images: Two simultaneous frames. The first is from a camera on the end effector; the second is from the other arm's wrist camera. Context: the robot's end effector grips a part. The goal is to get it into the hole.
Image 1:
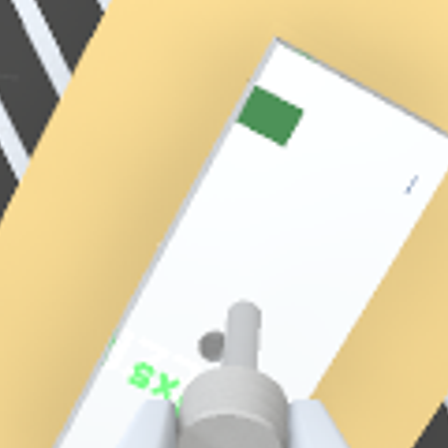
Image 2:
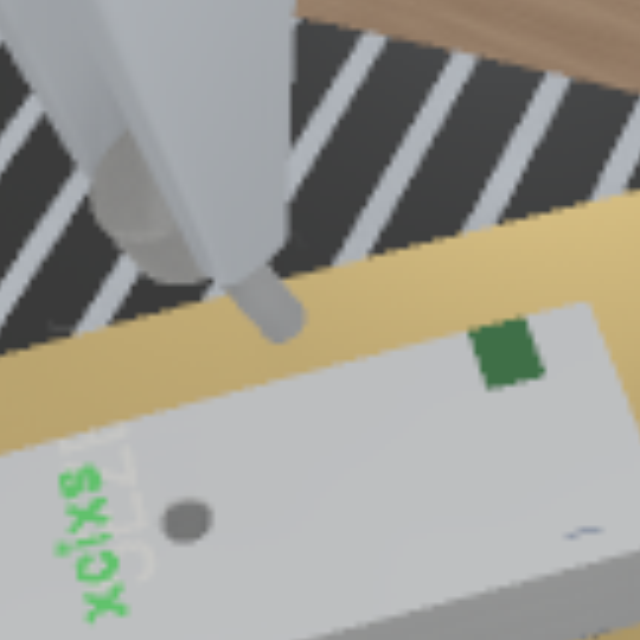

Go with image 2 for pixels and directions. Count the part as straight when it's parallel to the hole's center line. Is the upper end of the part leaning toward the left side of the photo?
Yes
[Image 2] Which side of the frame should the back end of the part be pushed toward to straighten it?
Right
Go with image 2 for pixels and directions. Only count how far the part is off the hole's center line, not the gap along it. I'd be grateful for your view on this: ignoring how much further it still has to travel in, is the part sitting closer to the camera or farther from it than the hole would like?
farther
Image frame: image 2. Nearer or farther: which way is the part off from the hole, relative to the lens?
Farther
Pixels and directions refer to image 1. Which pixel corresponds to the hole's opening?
(215, 347)
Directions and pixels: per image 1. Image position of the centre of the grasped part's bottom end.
(244, 312)
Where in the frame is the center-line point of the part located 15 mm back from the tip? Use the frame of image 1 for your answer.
(237, 377)
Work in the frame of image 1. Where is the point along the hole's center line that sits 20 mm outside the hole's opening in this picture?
(213, 394)
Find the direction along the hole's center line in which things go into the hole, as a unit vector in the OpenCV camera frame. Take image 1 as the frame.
[-0.01, -0.34, 0.94]
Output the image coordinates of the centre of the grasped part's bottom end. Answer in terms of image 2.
(285, 323)
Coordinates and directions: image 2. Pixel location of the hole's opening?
(186, 519)
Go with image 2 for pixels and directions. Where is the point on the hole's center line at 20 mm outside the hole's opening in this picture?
(151, 413)
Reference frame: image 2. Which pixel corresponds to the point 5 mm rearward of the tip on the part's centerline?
(265, 300)
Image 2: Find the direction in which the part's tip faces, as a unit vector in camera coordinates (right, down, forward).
[0.34, 0.37, 0.87]
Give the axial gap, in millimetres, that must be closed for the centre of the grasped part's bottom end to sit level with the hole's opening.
24.9 mm
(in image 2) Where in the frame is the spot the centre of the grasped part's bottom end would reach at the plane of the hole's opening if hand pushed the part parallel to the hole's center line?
(316, 461)
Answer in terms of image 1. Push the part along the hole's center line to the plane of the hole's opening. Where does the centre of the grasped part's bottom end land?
(242, 263)
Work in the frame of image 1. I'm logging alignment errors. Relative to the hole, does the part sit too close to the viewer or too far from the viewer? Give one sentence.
It sits too close to the viewer.
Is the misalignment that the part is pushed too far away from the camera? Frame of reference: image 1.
No
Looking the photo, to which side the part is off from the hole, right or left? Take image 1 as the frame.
Right
